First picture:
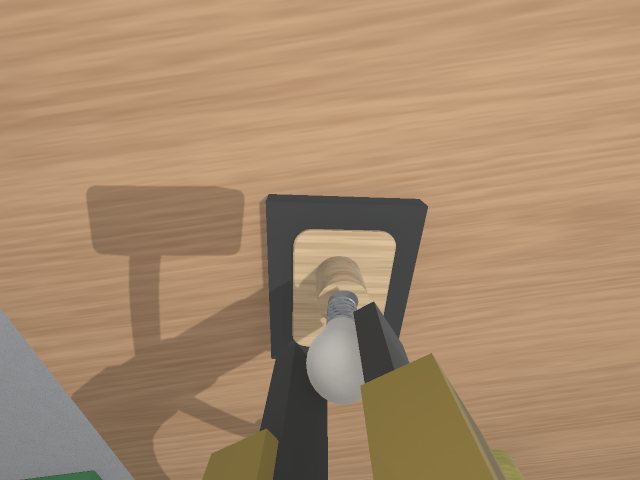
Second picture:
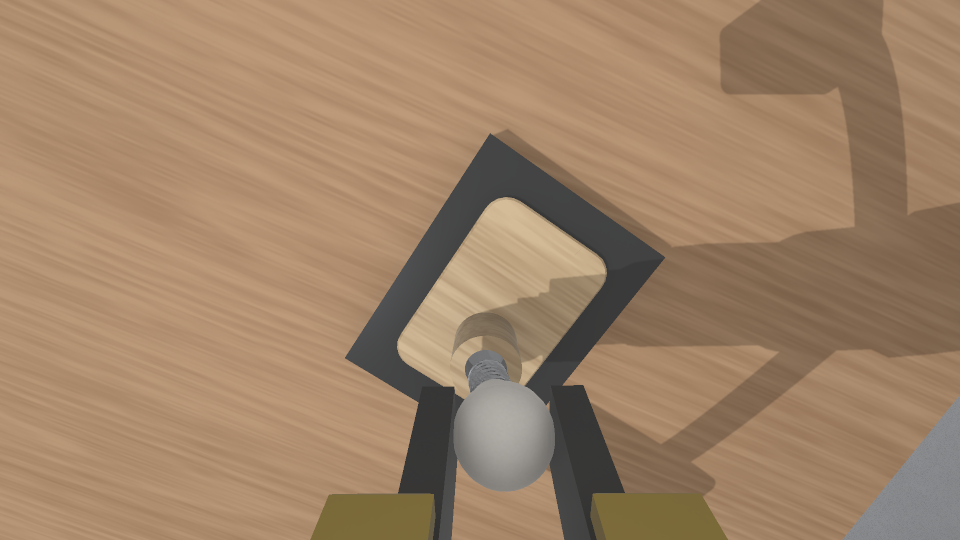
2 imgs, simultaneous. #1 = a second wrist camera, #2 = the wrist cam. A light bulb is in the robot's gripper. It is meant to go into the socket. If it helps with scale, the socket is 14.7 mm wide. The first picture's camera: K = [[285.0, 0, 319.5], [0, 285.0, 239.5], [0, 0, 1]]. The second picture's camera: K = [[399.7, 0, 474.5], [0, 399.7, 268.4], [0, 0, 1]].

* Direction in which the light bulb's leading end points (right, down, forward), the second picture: [-0.11, -0.23, 0.97]
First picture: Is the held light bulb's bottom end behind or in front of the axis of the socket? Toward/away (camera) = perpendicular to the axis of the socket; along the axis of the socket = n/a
In front
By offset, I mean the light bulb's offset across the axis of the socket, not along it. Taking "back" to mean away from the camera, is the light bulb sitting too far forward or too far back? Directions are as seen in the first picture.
too far forward
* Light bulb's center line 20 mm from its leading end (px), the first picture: (342, 340)
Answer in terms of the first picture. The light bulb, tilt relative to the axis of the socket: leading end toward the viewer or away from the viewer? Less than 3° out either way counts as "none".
none
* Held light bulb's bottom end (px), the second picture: (487, 376)
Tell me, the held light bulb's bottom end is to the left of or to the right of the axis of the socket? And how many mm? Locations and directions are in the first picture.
0.9 mm left
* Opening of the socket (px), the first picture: (343, 302)
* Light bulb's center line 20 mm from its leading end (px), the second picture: (497, 410)
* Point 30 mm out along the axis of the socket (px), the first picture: (352, 351)
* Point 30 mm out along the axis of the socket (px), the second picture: (486, 421)
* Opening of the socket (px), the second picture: (485, 369)
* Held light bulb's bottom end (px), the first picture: (342, 306)
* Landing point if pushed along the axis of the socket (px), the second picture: (487, 371)
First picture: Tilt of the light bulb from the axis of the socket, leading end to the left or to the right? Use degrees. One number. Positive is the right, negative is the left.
7
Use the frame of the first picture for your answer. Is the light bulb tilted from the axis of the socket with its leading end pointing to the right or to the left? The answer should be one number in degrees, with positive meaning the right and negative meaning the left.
7
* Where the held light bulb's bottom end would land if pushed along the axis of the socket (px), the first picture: (341, 302)
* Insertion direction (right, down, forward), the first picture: [-0.05, -0.43, 0.90]
